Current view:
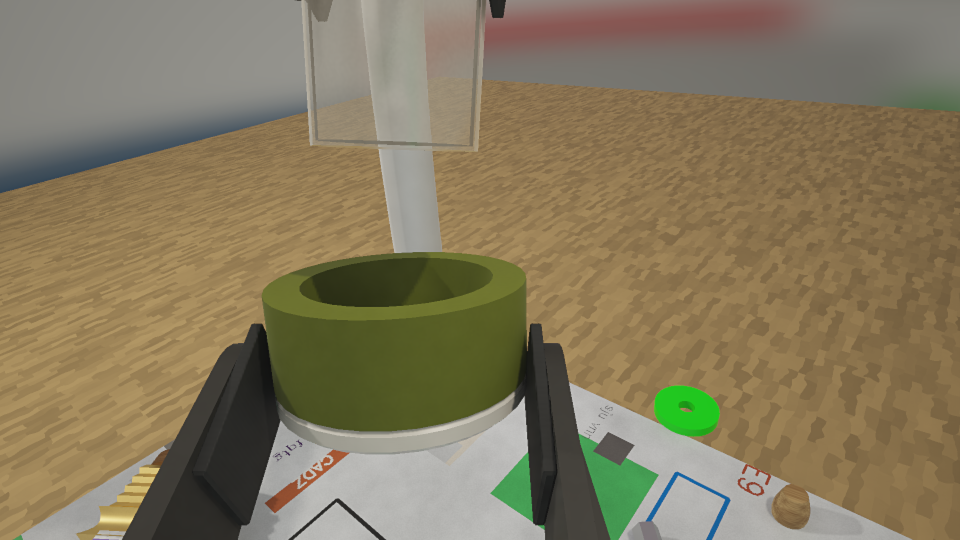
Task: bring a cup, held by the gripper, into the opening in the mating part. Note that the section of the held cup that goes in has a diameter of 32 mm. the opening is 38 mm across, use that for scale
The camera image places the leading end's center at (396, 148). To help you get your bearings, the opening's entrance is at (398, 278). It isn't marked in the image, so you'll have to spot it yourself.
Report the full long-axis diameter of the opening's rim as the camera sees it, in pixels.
193 px
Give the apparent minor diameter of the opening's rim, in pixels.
48 px
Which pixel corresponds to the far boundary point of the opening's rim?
(397, 258)
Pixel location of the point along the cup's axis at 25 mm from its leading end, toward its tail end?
(395, 9)
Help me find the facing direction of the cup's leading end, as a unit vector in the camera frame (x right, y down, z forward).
[-0.03, 0.98, 0.21]
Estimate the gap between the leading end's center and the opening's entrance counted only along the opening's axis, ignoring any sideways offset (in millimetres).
25.3 mm
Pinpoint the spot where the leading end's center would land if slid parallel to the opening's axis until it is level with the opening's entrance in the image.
(404, 274)
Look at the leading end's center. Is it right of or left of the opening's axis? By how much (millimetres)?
Right, 1.2 mm
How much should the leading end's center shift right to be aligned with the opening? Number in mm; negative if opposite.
-1.2
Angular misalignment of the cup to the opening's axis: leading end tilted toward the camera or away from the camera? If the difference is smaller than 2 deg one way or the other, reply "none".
none
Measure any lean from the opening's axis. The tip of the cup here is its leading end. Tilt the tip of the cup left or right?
Right
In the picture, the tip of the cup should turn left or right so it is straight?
right
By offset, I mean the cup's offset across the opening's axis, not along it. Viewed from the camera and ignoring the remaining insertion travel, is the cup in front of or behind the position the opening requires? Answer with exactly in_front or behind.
behind
